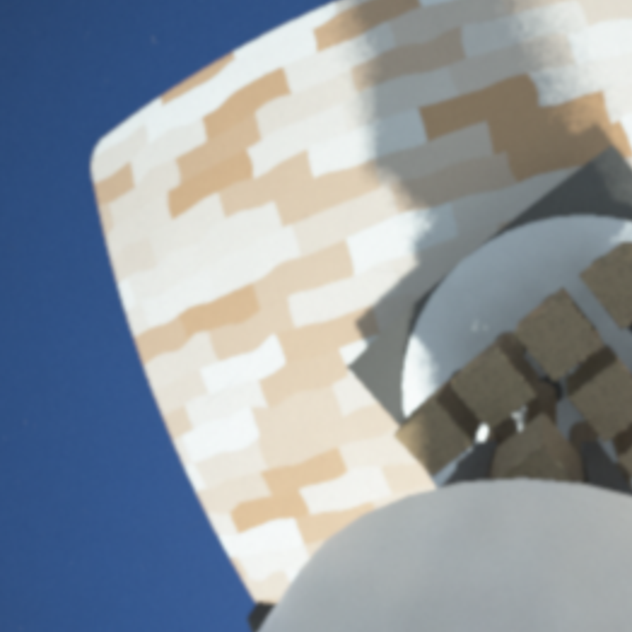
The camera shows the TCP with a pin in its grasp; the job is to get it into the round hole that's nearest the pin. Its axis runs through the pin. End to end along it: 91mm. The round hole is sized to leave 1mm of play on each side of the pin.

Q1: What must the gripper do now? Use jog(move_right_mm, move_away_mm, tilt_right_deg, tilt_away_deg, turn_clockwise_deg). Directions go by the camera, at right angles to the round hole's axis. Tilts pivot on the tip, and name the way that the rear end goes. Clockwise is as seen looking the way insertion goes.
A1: jog(2.3, 1.1, 0, 0, 0)
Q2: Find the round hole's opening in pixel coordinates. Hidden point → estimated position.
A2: [547, 392]
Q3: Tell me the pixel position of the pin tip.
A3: [541, 395]
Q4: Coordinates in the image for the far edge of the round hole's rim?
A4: [546, 407]
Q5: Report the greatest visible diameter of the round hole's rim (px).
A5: 33 px
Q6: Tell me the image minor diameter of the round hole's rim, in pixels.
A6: 31 px
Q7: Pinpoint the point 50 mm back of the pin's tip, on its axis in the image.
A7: [539, 437]
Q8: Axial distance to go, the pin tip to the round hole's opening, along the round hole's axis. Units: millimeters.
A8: Unclear at this size: roughly 0 to 20 mm. A closer look would settle it.
